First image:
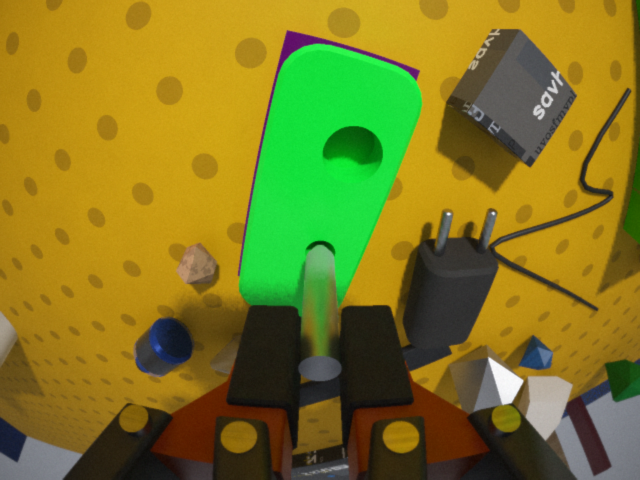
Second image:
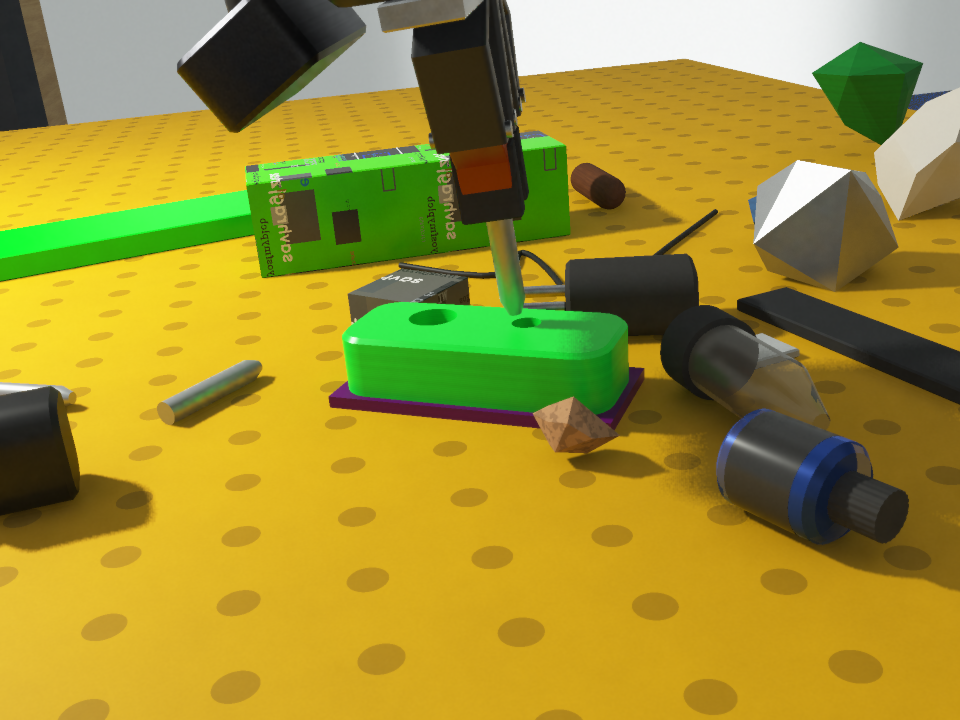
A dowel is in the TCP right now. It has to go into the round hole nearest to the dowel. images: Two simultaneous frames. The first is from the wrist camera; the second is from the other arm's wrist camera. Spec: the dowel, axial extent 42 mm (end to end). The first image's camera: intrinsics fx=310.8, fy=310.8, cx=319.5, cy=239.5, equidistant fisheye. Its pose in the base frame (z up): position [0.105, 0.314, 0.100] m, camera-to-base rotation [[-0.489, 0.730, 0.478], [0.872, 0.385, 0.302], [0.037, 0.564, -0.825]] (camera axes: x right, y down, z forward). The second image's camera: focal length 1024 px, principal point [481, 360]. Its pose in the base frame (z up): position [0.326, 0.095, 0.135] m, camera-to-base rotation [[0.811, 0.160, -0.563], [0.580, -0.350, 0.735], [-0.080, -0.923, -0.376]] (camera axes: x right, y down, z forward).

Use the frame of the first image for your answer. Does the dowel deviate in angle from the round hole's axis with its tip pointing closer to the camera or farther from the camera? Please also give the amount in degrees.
Farther, 5°
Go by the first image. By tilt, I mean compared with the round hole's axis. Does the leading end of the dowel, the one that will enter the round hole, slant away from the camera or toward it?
away
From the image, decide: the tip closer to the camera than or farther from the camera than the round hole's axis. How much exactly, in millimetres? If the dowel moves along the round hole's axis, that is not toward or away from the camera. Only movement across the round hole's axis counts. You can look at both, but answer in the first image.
Closer, 3.3 mm
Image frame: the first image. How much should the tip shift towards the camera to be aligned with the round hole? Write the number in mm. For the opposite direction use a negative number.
-3.3
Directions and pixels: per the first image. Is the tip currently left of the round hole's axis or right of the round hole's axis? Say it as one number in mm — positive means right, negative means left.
0.0
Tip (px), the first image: [320, 250]
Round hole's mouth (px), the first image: [320, 253]
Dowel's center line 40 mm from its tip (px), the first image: [320, 359]
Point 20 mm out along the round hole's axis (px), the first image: [323, 299]
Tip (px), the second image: [515, 313]
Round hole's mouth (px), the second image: [526, 322]
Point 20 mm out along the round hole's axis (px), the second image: [522, 261]
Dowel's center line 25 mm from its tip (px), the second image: [502, 237]
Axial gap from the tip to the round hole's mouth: 3.3 mm
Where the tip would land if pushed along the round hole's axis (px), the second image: [515, 323]
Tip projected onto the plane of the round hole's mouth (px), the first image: [319, 244]
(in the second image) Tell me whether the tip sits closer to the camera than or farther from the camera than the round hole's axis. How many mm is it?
Farther, 0.2 mm
